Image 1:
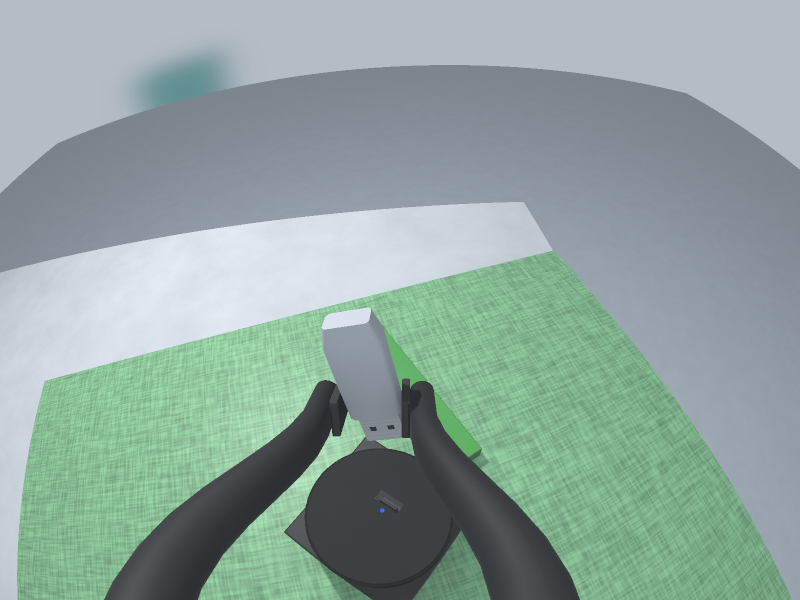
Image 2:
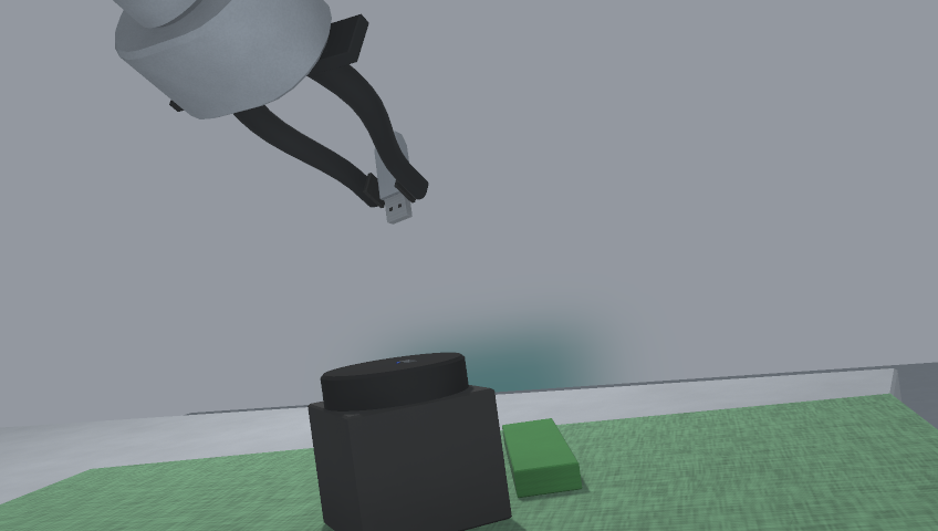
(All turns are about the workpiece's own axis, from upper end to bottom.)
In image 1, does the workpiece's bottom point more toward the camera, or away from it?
away
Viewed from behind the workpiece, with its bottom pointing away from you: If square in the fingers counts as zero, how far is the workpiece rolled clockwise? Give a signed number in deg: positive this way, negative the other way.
1.3
